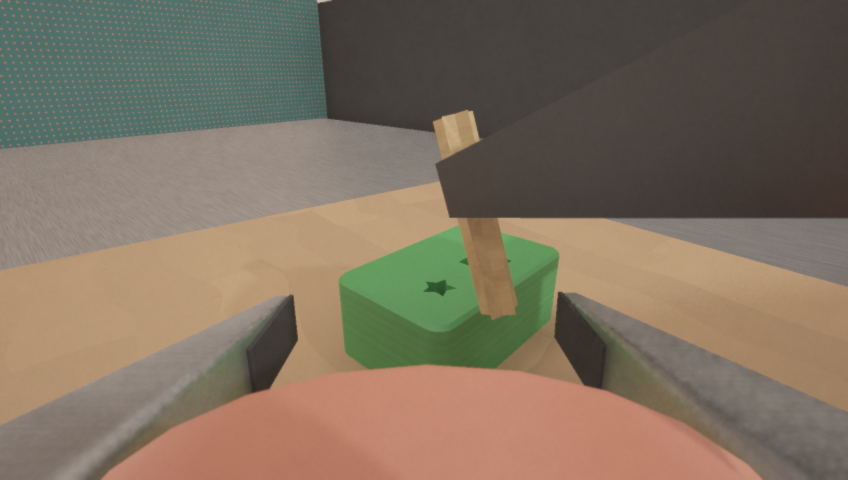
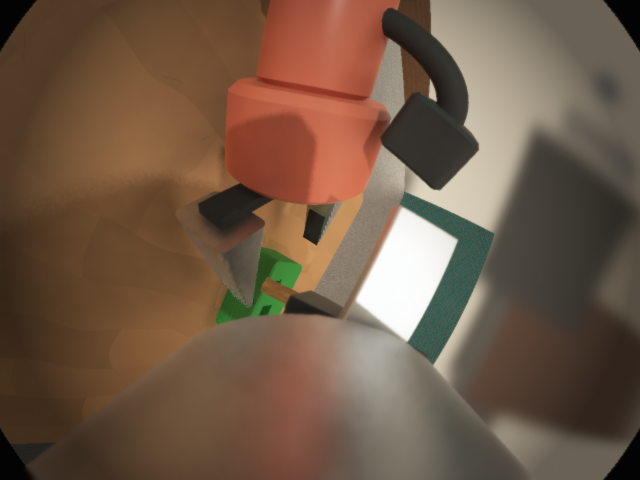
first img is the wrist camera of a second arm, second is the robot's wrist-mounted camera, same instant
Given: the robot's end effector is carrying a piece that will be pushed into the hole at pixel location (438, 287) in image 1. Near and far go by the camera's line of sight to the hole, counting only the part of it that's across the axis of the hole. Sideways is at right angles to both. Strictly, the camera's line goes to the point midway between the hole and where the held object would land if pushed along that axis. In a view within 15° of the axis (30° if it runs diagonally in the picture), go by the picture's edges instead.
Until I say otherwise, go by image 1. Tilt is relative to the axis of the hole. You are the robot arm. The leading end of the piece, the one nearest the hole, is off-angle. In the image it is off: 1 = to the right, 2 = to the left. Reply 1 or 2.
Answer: 1

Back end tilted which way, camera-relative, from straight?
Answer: Away from the camera.

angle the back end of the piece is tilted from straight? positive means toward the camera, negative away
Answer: -10°

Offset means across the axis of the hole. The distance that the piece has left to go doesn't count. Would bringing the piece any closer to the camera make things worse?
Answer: Yes

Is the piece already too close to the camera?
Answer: Yes

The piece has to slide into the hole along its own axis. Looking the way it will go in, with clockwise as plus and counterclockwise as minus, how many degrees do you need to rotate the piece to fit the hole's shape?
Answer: +27°

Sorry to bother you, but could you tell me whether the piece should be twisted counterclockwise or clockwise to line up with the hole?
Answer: Clockwise

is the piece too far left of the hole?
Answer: no
